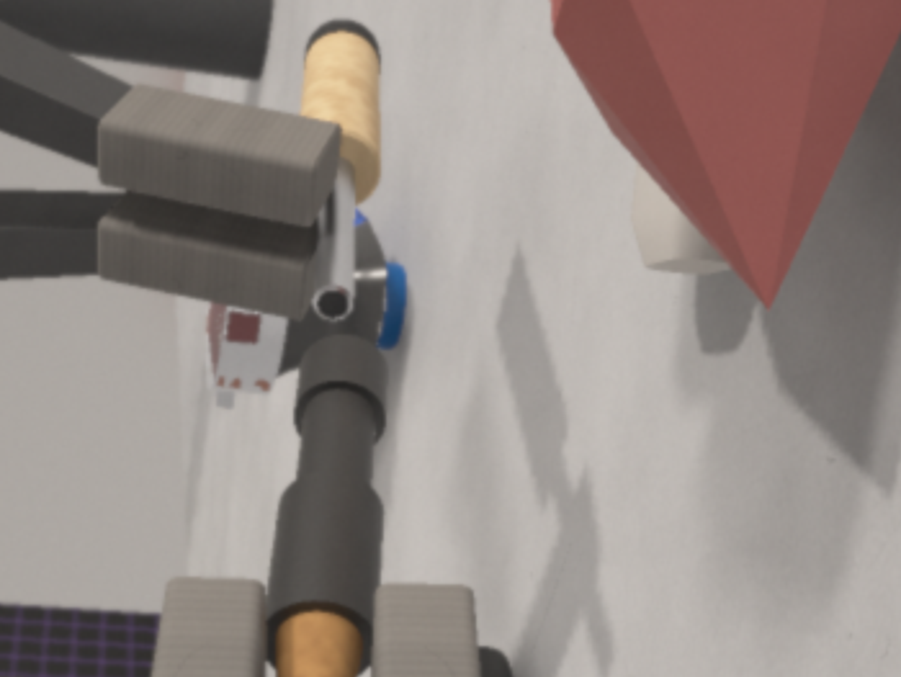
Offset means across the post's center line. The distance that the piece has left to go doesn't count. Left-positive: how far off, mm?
-1.7 mm
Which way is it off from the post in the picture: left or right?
Right
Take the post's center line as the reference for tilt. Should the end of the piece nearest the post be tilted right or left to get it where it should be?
left
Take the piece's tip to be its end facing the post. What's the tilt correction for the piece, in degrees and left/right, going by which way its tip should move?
2° left
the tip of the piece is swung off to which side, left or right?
right
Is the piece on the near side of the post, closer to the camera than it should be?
No
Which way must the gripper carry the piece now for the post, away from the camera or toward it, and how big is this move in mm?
Toward the camera, 5.7 mm.
